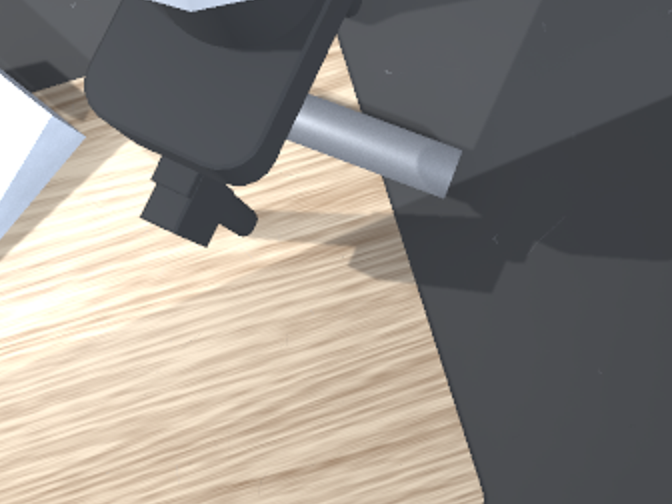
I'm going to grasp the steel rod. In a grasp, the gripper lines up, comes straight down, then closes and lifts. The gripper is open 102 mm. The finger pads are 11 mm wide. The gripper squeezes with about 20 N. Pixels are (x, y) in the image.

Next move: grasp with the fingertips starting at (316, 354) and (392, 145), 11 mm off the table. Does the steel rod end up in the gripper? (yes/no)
no
